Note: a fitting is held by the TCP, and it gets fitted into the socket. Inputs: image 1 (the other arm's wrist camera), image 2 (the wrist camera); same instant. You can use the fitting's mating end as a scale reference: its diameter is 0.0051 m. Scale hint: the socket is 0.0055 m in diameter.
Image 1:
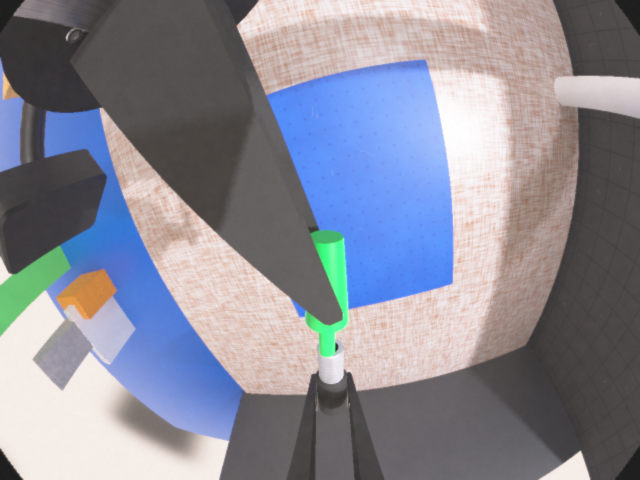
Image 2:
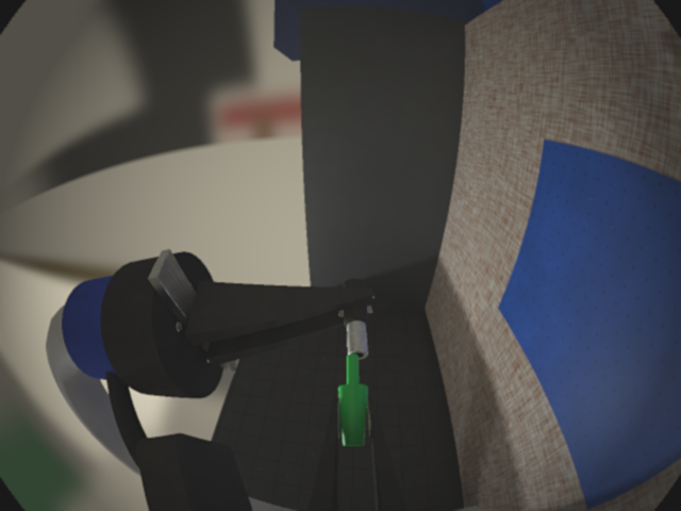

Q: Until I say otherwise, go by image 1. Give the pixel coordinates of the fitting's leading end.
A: (327, 351)
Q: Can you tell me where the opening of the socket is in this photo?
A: (330, 347)
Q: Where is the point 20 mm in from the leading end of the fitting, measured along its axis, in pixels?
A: (326, 305)
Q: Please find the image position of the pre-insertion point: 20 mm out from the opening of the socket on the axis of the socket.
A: (328, 300)
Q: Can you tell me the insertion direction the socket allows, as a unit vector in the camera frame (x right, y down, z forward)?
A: [0.06, 0.92, 0.39]
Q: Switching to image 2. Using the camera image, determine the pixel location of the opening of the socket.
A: (358, 355)
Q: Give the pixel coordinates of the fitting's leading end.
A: (352, 356)
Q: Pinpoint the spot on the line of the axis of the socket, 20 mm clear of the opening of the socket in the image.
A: (360, 396)
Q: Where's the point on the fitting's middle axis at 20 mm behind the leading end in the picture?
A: (353, 398)
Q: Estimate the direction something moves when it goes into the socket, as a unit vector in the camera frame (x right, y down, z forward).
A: [-0.01, -0.66, 0.75]
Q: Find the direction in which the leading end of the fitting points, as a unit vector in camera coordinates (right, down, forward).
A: [0.01, -0.69, 0.73]
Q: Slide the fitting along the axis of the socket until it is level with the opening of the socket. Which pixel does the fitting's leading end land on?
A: (352, 354)
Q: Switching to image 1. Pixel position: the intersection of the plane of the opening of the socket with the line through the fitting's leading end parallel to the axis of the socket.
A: (327, 352)
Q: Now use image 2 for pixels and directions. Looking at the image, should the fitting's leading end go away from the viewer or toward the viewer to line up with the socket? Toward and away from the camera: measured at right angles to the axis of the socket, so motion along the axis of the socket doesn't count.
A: Away
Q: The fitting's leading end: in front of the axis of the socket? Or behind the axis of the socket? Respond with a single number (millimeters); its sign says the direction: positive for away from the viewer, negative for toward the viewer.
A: -1.1
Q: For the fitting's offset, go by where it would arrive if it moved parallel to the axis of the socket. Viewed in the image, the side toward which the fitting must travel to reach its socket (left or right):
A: Right
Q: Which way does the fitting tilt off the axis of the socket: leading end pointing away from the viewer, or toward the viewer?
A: Toward
